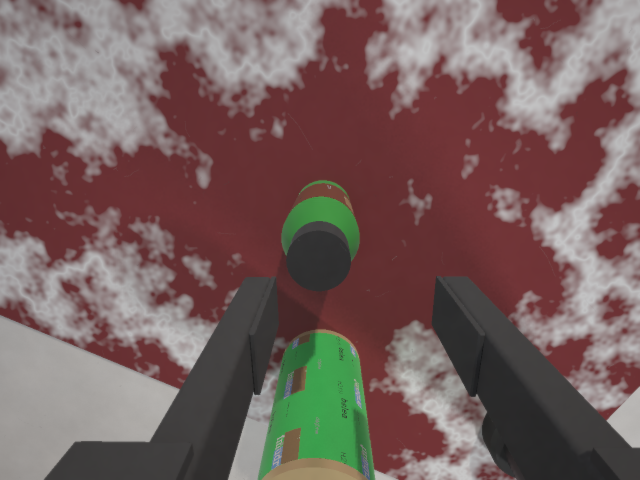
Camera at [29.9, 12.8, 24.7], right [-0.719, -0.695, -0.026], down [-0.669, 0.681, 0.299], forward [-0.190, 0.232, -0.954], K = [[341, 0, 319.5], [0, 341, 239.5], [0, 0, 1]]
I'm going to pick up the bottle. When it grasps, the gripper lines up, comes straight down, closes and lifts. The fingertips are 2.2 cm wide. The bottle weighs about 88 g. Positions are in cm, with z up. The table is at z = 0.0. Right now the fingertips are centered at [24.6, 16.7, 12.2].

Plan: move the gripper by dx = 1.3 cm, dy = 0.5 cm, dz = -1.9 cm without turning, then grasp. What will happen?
It's held firmly, and lifts cleanly.
